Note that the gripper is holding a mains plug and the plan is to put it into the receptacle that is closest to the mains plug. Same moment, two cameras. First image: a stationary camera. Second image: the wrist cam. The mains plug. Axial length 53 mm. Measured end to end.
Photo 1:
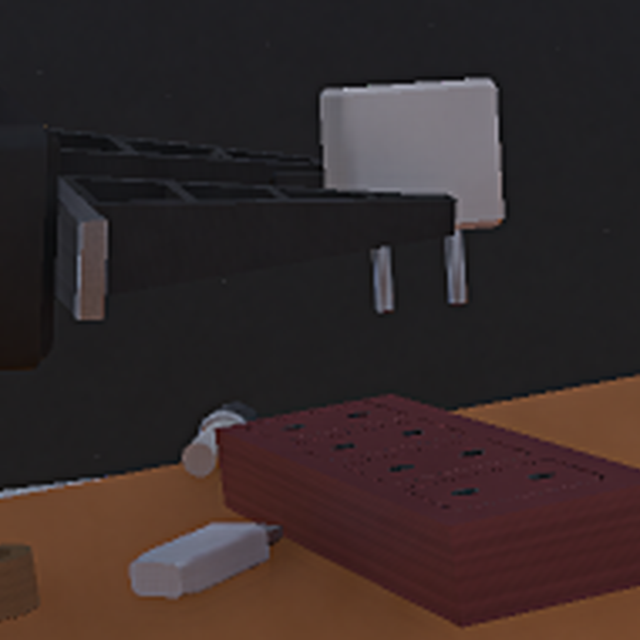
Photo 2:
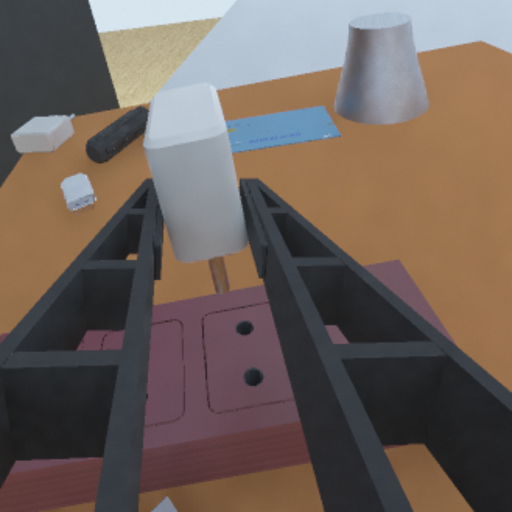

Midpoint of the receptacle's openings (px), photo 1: (437, 460)
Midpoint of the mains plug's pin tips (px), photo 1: (421, 307)
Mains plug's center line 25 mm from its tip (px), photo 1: (415, 203)
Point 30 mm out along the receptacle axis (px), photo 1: (422, 337)
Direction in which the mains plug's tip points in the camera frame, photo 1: [0.07, 0.99, 0.14]
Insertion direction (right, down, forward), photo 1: [0.12, 0.98, 0.17]
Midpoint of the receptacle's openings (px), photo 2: (248, 351)
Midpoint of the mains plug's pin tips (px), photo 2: (219, 267)
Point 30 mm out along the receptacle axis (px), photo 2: (235, 286)
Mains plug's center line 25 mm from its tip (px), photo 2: (203, 198)
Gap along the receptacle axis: 36.6 mm
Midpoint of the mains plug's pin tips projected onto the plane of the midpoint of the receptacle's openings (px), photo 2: (237, 347)
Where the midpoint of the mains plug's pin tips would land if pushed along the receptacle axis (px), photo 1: (439, 456)
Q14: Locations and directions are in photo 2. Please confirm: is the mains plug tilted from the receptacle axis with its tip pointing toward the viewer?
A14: Yes
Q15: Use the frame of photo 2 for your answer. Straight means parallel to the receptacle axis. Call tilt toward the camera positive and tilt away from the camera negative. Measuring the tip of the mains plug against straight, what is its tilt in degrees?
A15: +4°
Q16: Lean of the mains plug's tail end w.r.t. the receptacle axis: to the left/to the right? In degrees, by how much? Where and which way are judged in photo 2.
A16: Left, 1 degree
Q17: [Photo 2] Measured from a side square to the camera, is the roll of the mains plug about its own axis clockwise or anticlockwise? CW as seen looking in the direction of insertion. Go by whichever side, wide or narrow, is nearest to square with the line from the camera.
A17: Clockwise
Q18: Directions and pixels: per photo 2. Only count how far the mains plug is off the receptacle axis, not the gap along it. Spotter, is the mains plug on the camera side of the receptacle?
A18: No
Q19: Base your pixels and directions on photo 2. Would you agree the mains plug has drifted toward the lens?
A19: No
